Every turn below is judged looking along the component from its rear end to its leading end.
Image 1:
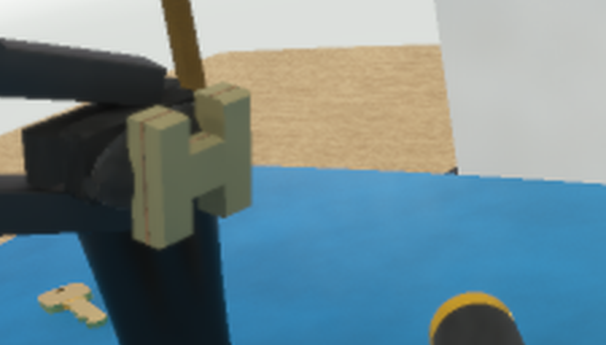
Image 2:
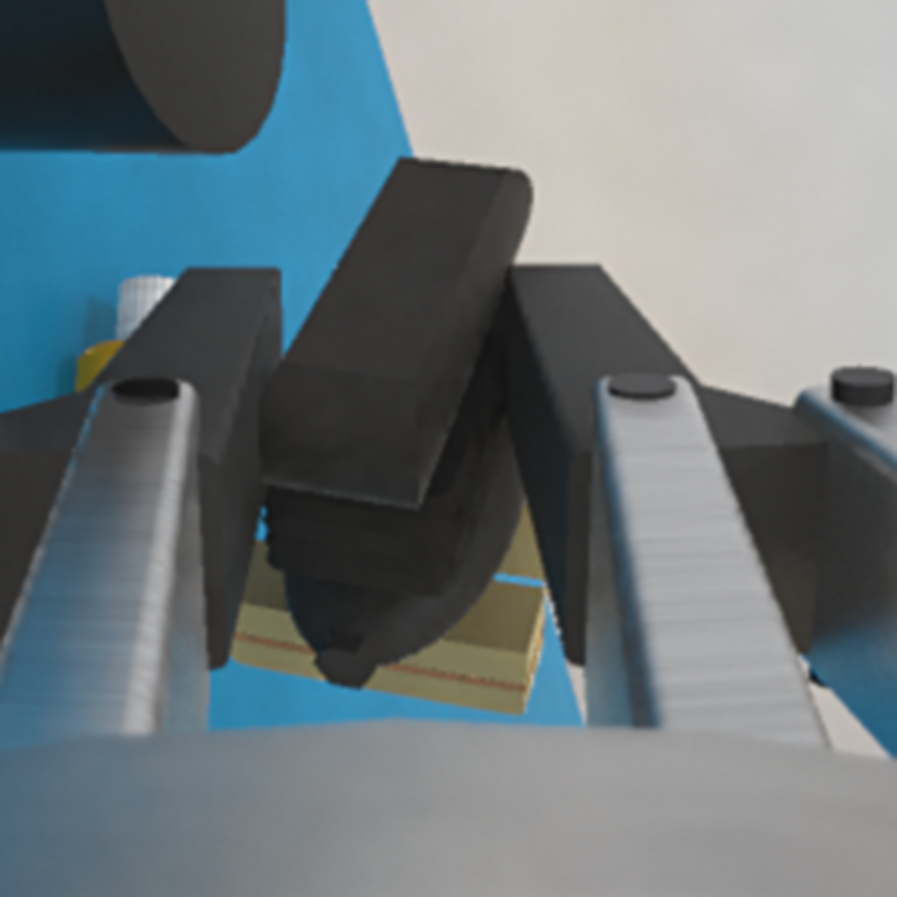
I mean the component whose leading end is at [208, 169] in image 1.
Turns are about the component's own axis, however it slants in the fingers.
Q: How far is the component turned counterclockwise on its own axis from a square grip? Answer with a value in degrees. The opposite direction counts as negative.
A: -15.5

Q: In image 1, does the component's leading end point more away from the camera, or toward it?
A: Toward

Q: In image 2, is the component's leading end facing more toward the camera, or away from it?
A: Away
